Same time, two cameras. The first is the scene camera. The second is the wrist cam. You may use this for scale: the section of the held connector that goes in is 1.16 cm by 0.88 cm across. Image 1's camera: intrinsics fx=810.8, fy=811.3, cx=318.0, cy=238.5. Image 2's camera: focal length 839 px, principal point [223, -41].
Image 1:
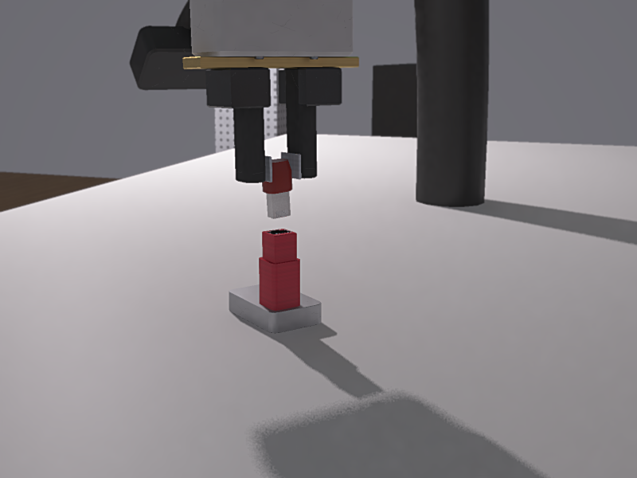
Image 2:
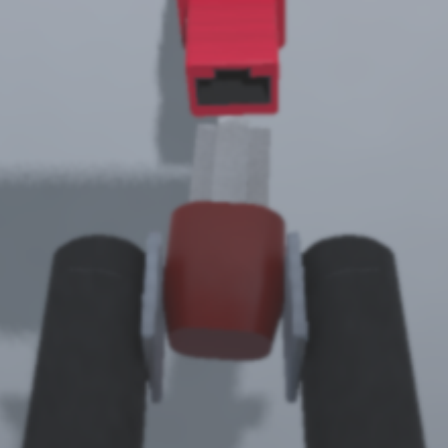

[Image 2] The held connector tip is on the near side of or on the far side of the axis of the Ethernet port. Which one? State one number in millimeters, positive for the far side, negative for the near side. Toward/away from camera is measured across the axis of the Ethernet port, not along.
-0.1
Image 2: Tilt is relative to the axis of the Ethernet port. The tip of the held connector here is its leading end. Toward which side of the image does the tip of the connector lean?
Right
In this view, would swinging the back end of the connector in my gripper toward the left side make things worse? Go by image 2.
Yes
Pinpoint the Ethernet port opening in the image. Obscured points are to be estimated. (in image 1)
[279, 232]
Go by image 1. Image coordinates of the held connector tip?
[279, 216]
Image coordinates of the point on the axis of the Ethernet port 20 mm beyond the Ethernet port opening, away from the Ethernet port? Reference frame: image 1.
[279, 198]
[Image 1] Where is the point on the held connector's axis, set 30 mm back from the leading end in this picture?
[276, 165]
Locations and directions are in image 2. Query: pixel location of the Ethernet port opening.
[233, 91]
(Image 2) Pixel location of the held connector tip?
[234, 136]
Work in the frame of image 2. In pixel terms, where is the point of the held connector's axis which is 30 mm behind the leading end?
[221, 324]
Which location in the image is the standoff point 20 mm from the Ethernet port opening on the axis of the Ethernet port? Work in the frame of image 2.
[234, 197]
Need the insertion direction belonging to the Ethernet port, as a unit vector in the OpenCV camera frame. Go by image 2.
[0.00, -0.69, 0.72]
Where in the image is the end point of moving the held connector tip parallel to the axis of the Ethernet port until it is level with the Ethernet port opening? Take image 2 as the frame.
[233, 90]
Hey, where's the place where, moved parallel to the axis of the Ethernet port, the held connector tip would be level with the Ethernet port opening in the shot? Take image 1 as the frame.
[279, 232]
